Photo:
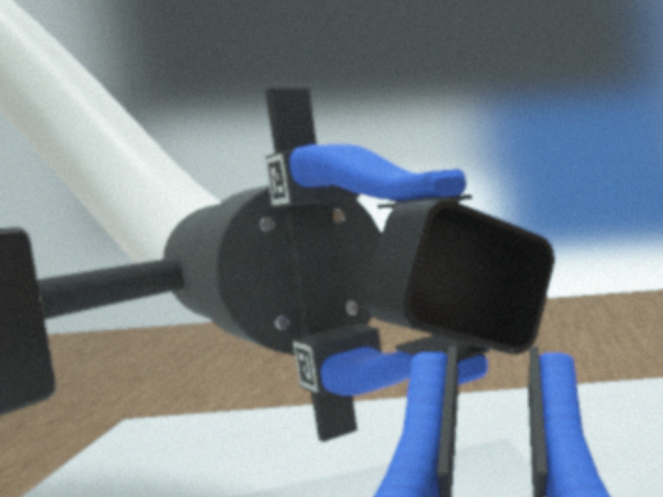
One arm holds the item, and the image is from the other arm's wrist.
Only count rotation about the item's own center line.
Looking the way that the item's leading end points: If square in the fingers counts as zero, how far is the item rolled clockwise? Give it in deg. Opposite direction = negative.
-25
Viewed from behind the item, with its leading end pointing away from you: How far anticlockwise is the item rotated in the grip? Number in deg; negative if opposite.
25
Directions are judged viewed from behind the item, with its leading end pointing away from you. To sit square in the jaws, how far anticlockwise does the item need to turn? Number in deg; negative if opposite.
-25
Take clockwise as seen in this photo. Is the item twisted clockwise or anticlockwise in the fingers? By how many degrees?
Clockwise, 25°
